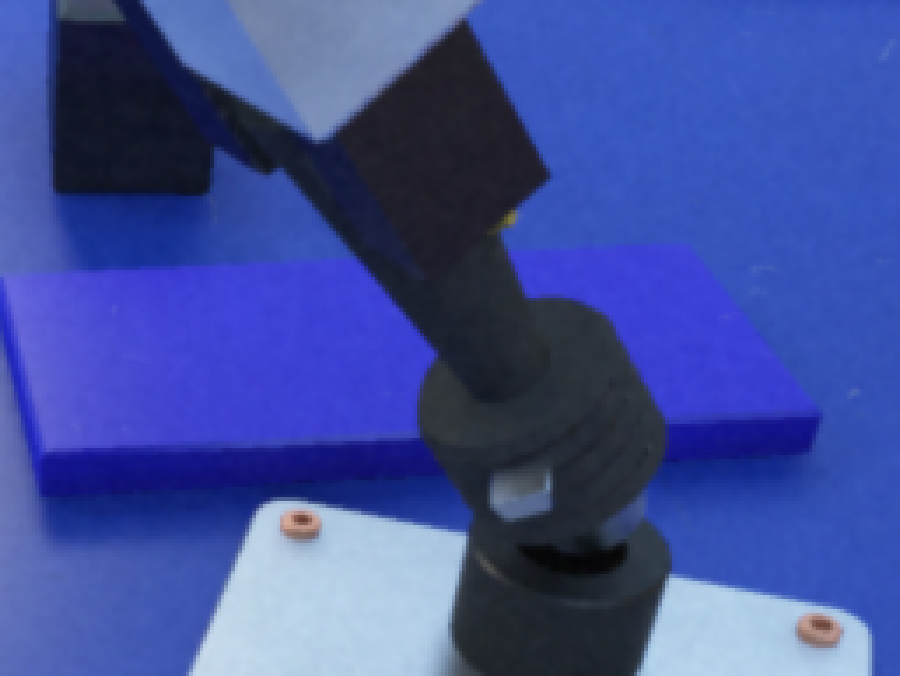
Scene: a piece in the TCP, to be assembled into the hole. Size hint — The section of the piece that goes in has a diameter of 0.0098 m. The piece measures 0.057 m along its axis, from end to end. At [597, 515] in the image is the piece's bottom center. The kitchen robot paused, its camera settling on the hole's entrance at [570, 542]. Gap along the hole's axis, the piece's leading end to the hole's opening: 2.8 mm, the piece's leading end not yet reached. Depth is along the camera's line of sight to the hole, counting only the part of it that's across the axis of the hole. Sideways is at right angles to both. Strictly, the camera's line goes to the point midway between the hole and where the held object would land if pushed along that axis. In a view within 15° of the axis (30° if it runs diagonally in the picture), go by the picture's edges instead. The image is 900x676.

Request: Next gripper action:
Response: Swing the piece's upper end 30 deg right and 19 deg to the far side, pivoting on its bottom. Shift the piece 1.8 mm left and 1.2 mm to the near side. Then push it straight in.
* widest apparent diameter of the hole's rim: 117 px
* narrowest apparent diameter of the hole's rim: 64 px
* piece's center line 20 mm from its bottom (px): [512, 376]
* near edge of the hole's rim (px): [562, 574]
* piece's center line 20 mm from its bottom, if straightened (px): [645, 331]
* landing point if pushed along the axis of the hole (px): [591, 539]
